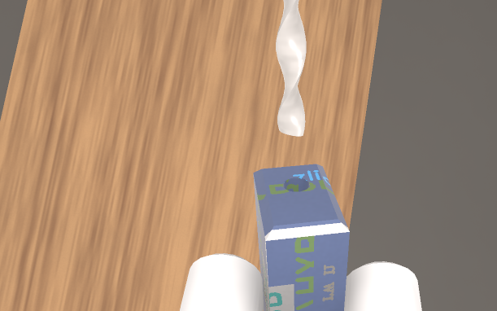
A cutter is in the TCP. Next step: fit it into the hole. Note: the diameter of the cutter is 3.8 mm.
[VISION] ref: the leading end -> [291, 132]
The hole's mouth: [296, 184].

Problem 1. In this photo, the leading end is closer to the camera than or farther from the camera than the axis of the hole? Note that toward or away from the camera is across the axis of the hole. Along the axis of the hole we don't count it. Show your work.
Leading end at [291, 132], hole at [296, 184]
Gap along the axis ≈ 11.4 mm
Pushed straight in, it lands at [292, 202]
Its miss has a component of 17.4 px closer to the camera
Scale that way ≈ 3.51 px/mm
Offset = 17.4 / 3.51 = 5.0 mm
=> Closer
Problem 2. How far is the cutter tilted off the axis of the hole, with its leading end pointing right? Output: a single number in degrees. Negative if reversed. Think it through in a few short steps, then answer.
Leading end at [291, 132]
10 mm back along its center line: [291, 57]
If it were straight, that would be at [289, 57]
The difference has a component of 1.2 px right
At about 8.07 px/mm, that's 1.2 / 8.07 = 0.1 mm
Its tail end leans asin(0.1 / 10) = 1° that way, so its leading end points left
=> -1
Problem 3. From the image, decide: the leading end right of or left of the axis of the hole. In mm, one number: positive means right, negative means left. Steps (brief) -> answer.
Leading end at [291, 132], hole at [296, 184]
Gap along the axis ≈ 11.4 mm
Pushed straight in, it lands at [292, 202]
Its miss has a component of 4.1 px left
Scale that way ≈ 6.46 px/mm
Offset = 4.1 / 6.46 = 0.6 mm
=> -0.6
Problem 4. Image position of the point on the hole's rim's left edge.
[283, 184]
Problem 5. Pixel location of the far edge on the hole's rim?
[296, 177]
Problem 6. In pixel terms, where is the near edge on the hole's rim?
[296, 191]
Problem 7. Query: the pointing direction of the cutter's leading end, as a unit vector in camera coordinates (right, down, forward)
[0.00, 0.80, 0.60]
